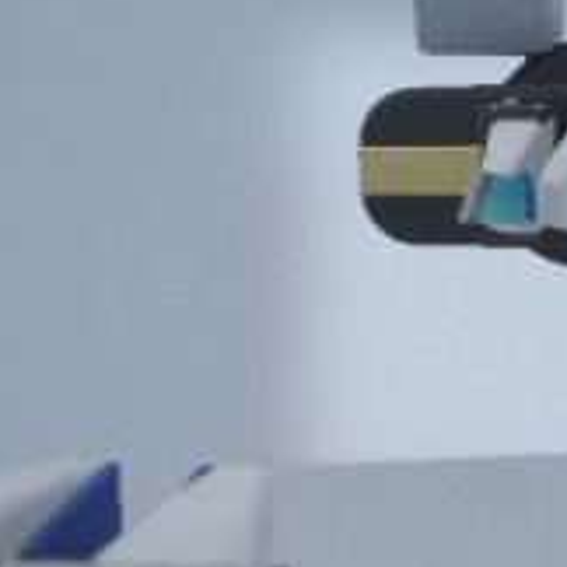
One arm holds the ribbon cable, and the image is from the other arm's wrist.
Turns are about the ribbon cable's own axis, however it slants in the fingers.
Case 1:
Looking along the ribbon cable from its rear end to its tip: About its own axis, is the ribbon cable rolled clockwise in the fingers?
No
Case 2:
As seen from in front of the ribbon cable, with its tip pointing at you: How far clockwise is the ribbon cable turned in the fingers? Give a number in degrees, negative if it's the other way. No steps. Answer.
19
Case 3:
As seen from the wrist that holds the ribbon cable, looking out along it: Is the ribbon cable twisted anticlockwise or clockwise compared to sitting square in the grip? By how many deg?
19° anticlockwise
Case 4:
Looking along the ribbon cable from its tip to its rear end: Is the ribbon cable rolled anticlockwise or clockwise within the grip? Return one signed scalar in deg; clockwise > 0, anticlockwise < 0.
19
